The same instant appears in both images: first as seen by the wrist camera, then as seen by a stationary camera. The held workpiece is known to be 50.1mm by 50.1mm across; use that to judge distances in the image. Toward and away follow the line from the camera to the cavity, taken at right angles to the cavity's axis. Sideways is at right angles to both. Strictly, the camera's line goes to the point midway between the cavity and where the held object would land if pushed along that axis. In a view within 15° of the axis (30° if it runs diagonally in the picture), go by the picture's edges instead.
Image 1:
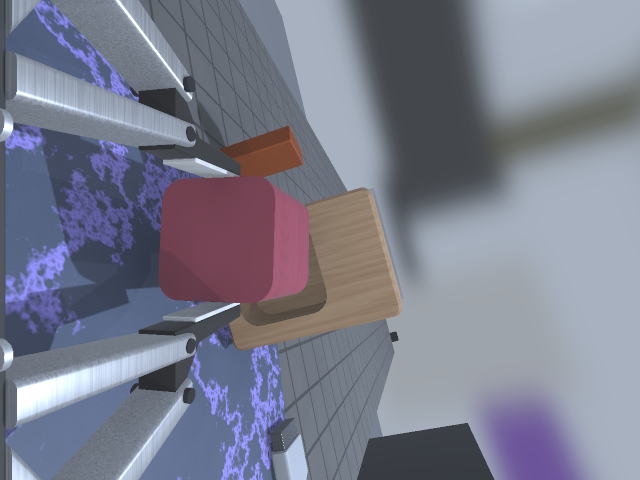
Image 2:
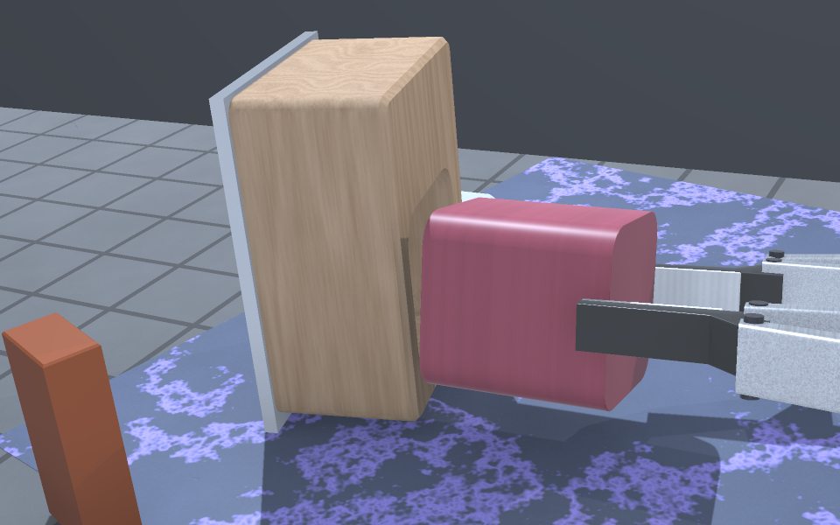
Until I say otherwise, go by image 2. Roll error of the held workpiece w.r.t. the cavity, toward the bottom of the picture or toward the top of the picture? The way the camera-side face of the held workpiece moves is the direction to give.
Up
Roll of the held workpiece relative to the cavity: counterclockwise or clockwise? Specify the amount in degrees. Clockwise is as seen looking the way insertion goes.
15.1 degrees clockwise
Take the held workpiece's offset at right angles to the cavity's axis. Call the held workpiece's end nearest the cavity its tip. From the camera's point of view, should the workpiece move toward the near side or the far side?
Toward the far side.
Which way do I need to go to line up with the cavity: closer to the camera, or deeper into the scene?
Deeper into the scene.
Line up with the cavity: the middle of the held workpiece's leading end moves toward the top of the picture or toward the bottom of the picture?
Up
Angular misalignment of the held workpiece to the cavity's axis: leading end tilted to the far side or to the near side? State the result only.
Far side
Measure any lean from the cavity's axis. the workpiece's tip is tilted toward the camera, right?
no
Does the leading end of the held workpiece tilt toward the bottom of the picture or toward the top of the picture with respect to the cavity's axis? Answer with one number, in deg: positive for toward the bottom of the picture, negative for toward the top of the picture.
-4.2
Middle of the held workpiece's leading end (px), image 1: [263, 246]
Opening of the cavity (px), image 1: [275, 275]
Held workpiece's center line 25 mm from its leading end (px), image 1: [244, 243]
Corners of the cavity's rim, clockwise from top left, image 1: [221, 242], [306, 218], [331, 309], [245, 329]
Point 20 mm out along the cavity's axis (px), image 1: [263, 281]
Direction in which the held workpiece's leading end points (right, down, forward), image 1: [0.22, 0.08, 0.97]
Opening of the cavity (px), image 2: [436, 267]
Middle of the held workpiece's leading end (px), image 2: [455, 287]
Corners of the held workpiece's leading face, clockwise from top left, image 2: [422, 213], [489, 193], [484, 350], [418, 390]
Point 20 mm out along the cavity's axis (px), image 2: [499, 269]
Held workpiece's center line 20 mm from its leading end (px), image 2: [519, 294]
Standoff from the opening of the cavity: 10.6 mm
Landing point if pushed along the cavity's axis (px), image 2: [421, 285]
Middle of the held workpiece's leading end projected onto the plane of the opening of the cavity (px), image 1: [270, 245]
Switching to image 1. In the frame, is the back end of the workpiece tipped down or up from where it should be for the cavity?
up
